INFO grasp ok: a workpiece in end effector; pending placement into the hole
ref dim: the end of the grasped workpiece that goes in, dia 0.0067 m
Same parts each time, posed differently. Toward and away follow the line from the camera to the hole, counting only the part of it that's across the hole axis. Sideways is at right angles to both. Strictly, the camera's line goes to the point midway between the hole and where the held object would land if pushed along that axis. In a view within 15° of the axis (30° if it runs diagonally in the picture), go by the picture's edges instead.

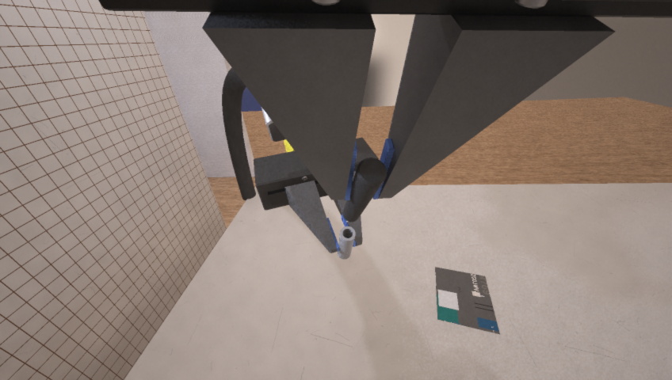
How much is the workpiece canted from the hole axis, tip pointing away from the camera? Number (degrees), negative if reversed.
15

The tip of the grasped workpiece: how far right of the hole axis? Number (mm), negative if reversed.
-2

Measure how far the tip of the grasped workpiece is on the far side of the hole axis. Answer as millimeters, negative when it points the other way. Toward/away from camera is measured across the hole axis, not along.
7

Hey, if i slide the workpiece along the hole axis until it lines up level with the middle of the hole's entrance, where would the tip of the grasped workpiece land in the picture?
(347, 224)

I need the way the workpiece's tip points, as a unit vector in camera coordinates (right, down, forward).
[-0.04, 0.30, 0.95]

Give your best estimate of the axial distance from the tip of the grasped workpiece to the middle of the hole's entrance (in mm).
5 mm

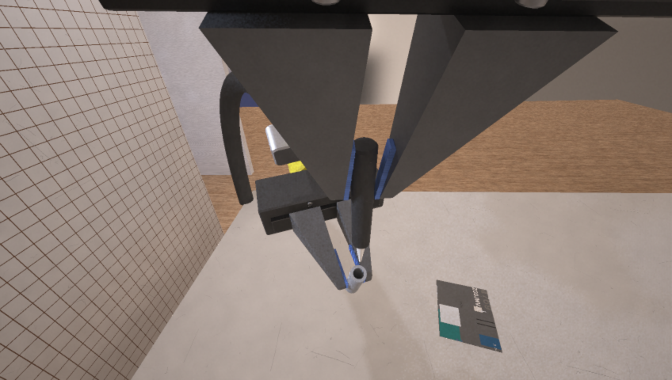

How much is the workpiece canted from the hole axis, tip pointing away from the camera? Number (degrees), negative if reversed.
-5

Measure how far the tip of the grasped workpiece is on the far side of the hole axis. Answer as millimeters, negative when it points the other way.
6

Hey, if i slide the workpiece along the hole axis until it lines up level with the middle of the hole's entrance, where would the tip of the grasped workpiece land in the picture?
(358, 264)

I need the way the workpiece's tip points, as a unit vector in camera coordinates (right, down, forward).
[0.06, 0.67, 0.74]

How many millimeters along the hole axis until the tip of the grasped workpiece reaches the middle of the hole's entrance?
Hard to tell at this size: roughly 1 to 21 mm. A closer look would settle it.

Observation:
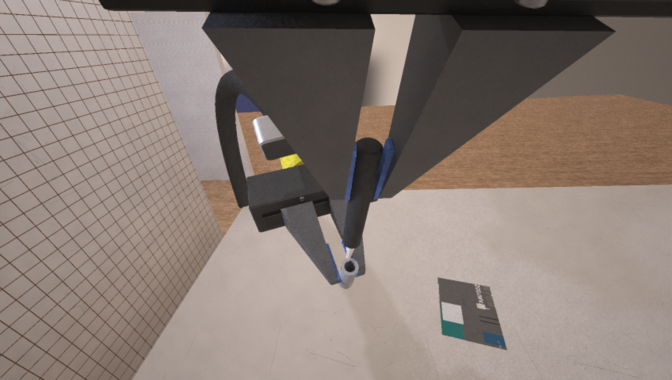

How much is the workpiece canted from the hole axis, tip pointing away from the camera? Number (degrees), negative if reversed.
-8

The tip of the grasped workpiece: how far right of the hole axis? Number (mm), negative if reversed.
-2

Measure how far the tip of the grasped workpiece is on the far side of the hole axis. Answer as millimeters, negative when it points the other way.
3

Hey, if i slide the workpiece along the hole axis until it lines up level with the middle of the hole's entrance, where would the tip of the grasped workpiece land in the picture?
(347, 260)

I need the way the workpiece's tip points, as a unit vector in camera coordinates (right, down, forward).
[-0.04, 0.66, 0.75]

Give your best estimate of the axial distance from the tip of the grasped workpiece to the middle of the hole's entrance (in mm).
0 mm
